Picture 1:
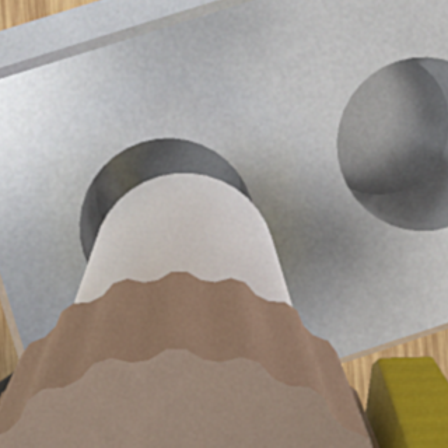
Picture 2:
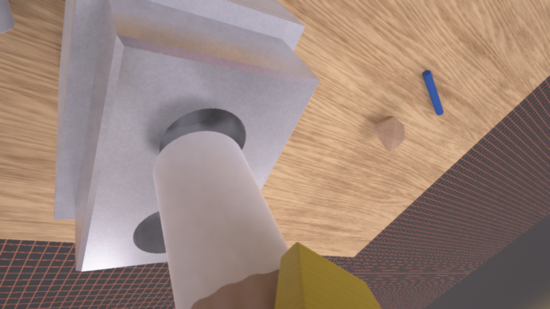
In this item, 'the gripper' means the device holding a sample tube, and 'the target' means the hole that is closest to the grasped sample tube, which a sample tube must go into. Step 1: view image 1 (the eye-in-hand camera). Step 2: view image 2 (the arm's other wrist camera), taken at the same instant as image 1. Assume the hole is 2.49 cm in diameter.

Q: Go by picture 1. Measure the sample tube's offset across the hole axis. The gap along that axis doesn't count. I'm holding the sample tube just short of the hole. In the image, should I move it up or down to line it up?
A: up

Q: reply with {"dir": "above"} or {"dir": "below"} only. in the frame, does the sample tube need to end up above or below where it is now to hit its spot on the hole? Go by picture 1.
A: {"dir": "above"}

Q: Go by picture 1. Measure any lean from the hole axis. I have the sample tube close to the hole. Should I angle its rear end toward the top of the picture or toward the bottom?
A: Top

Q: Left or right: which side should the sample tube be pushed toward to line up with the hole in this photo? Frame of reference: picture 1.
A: left

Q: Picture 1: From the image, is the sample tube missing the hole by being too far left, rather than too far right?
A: No

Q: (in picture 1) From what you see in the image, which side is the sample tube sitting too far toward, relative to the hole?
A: The right
